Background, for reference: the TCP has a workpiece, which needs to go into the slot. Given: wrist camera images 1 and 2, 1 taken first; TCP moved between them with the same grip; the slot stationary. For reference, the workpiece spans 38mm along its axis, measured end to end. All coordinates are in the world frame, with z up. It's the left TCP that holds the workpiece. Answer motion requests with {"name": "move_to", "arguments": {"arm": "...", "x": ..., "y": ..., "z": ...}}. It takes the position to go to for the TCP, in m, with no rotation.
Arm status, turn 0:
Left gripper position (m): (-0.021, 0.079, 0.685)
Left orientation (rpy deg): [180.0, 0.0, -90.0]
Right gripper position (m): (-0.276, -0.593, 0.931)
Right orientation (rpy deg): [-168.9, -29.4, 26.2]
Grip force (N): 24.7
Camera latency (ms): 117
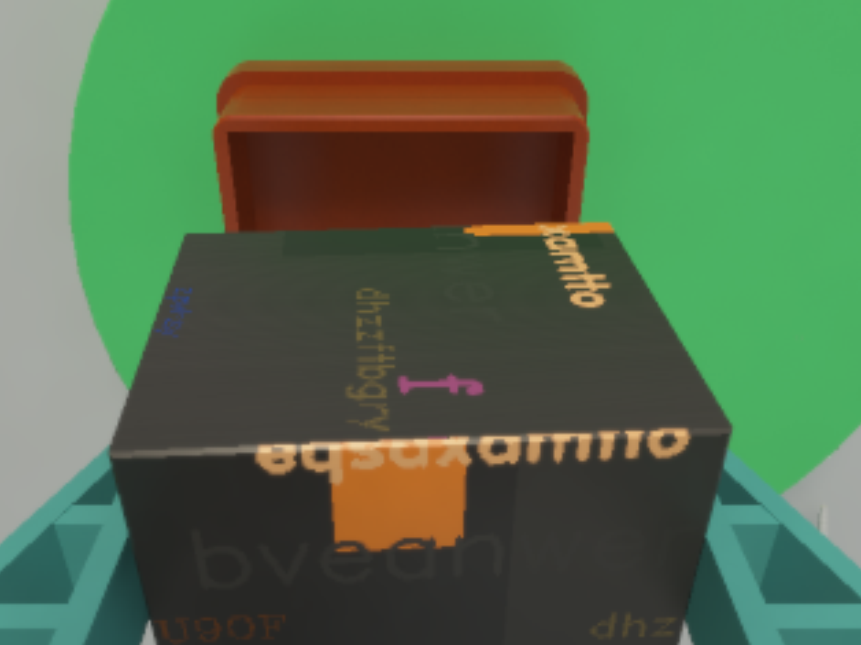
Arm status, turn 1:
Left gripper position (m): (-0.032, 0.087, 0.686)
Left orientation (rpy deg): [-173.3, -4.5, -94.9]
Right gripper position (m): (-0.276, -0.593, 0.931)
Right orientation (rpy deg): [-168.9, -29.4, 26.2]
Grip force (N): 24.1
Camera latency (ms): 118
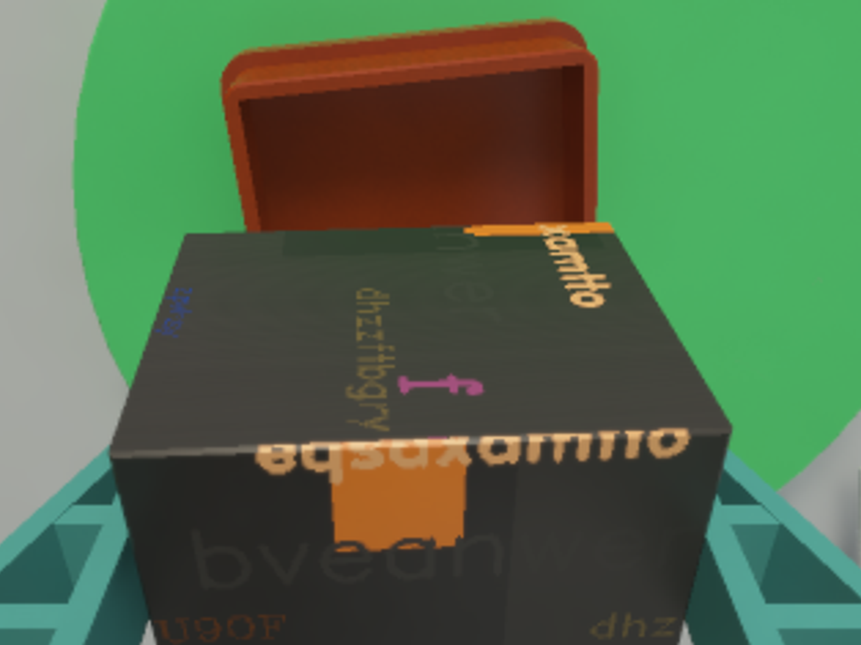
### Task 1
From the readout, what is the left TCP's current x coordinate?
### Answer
-0.032
